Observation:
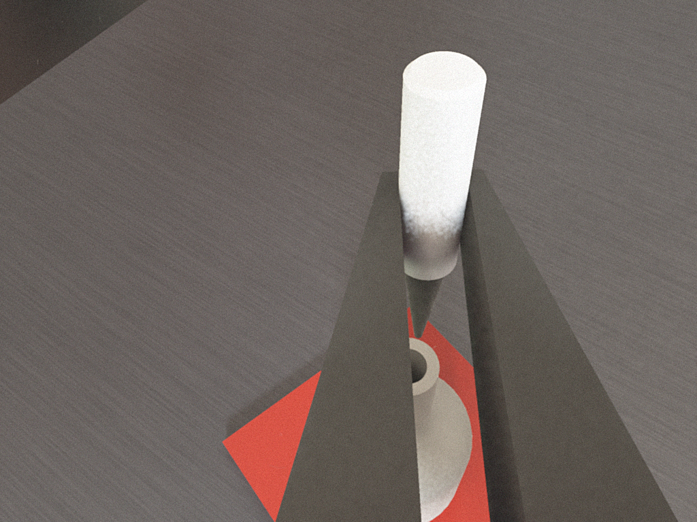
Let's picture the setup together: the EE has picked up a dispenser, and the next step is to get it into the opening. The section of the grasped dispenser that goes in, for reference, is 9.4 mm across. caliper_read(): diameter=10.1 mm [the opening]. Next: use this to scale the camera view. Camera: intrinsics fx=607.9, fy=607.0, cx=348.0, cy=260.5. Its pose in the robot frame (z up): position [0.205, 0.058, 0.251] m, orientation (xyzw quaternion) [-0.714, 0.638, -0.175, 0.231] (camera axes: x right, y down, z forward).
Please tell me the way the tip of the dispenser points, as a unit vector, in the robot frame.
[-0.11, 0.00, -0.99]

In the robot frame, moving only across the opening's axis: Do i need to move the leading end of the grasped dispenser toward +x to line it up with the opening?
Yes

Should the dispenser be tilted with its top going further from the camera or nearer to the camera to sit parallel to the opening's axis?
Nearer

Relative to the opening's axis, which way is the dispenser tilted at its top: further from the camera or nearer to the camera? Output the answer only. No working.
Further

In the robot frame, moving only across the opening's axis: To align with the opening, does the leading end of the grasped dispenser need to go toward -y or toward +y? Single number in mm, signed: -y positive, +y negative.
-1.7

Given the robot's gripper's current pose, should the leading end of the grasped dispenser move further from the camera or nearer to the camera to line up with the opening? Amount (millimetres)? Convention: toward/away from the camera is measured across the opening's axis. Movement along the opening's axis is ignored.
Further, 1.4 mm

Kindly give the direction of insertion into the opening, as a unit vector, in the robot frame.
[0.00, 0.00, -1.00]
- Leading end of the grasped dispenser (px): (418, 334)
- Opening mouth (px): (408, 365)
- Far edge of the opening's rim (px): (409, 348)
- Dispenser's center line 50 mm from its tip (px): (434, 175)
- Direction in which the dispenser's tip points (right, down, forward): [0.03, 0.64, 0.77]
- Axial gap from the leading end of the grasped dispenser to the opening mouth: 21.6 mm
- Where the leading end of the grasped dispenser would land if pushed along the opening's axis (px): (414, 371)
